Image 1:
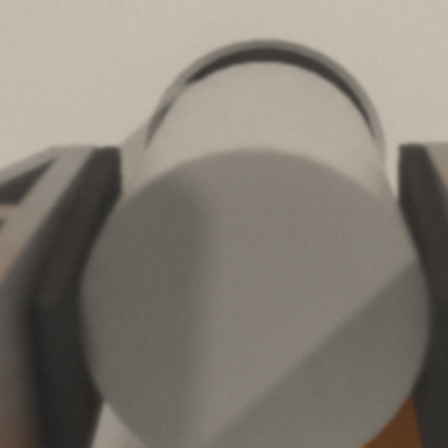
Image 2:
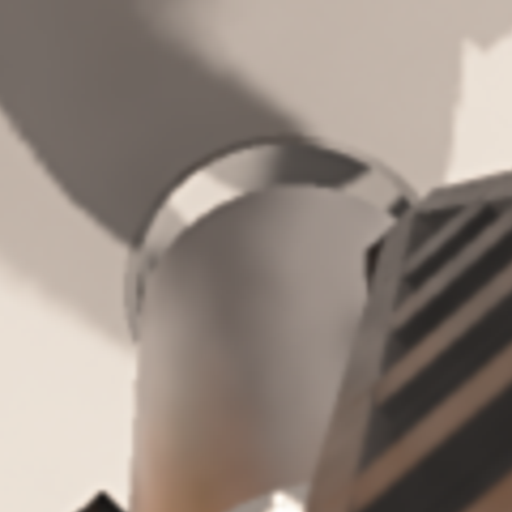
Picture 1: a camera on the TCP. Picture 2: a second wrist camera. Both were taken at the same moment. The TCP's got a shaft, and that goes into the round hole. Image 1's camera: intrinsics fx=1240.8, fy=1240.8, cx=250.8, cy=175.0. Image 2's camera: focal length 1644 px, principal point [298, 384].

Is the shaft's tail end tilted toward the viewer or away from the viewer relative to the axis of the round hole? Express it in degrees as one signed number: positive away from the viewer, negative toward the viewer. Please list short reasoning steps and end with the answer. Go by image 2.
Tip at [293, 332]
20 mm back along its center line: [309, 436]
If it were straight, that would be at [309, 436]
The difference has a component of 0.3 px away from the viewer
At about 11.42 px/mm, that's 0.3 / 11.42 = 0.0 mm
Its tail end leans asin(0.0 / 20) = 0° that way
=> 0
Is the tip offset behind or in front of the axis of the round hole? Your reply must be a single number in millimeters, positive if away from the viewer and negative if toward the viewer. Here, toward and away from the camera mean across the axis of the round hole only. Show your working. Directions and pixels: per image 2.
Tip at [293, 332], round hole at [287, 292]
Gap along the axis ≈ 9.5 mm
Pushed straight in, it lands at [287, 291]
Its miss has a component of 0.6 px toward the viewer
Scale that way ≈ 9.87 px/mm
Offset = 0.6 / 9.87 = 0.1 mm
=> -0.1
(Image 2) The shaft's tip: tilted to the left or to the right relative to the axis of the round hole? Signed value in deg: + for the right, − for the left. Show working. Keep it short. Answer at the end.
Tip at [293, 332]
20 mm back along its center line: [309, 436]
If it were straight, that would be at [309, 436]
The difference has a component of 0.4 px to the left
At about 12.89 px/mm, that's 0.4 / 12.89 = 0.0 mm
Its tail end leans asin(0.0 / 20) = 0° that way
=> 0
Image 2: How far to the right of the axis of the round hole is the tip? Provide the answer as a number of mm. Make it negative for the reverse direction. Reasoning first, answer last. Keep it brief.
Tip at [293, 332], round hole at [287, 292]
Gap along the axis ≈ 9.5 mm
Pushed straight in, it lands at [287, 291]
Its miss has a component of 0.1 px to the left
Scale that way ≈ 10.67 px/mm
Offset = 0.1 / 10.67 = 0.0 mm
=> 0.0
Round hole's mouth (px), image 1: [265, 160]
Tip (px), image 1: [263, 176]
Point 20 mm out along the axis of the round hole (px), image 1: [262, 197]
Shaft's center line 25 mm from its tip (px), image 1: [259, 231]
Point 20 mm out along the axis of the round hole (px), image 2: [301, 384]
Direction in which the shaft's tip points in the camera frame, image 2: [-0.07, -0.43, 0.90]
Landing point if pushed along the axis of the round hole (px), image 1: [264, 160]
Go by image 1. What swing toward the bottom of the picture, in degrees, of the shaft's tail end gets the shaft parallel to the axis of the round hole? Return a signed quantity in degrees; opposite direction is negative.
0
